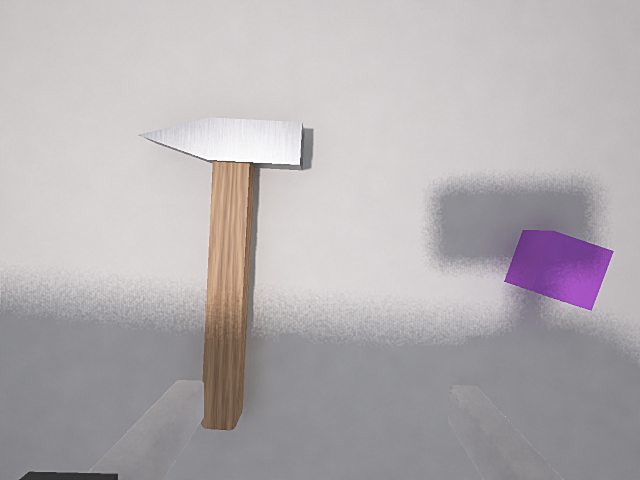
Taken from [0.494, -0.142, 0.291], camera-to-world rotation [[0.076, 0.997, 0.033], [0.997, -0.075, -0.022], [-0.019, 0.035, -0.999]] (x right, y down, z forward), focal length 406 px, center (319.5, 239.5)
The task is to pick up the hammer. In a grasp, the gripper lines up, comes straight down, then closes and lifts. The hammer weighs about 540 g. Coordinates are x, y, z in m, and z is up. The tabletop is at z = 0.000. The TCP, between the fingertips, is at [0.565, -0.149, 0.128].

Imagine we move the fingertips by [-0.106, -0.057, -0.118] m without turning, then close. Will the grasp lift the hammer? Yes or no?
Yes

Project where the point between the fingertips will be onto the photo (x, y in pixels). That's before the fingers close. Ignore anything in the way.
[232, 182]

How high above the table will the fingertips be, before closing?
0.010 m
